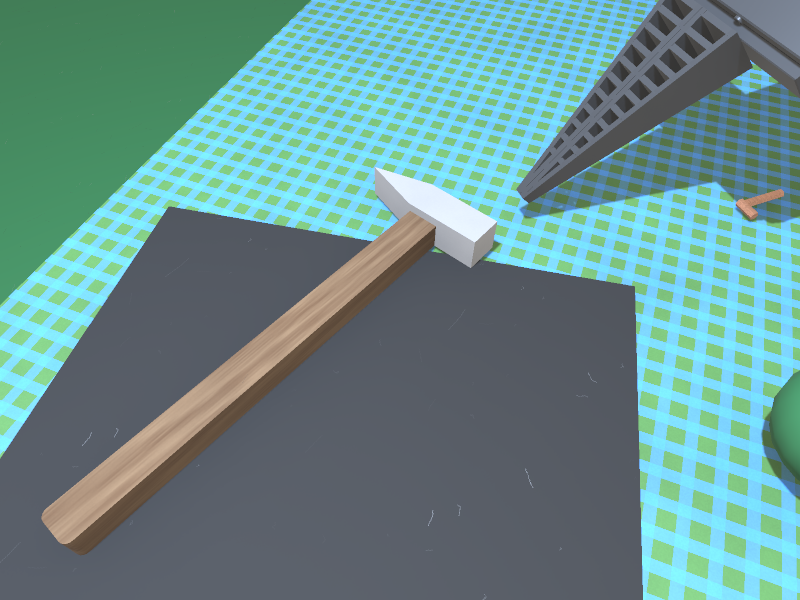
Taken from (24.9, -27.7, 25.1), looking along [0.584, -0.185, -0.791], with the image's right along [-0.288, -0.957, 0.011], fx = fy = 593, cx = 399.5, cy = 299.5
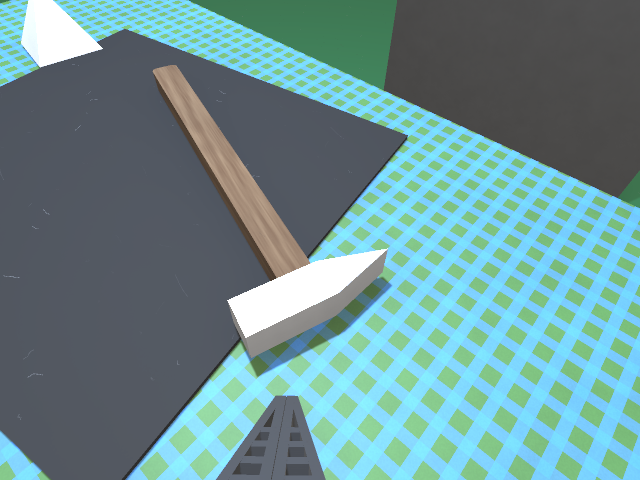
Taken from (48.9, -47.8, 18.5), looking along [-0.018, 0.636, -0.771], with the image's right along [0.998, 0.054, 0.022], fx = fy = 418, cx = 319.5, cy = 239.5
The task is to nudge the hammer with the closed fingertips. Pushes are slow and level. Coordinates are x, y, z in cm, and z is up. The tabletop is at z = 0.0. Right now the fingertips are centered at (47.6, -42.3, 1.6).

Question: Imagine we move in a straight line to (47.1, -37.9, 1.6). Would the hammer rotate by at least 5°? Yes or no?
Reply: No

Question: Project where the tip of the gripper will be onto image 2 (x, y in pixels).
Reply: (285, 305)

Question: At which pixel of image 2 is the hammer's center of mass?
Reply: (285, 271)

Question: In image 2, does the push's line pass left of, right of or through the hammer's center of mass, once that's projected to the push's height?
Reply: Through it

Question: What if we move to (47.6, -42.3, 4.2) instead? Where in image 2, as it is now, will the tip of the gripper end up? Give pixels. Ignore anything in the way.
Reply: (283, 379)

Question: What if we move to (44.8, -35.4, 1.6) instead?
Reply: (245, 259)
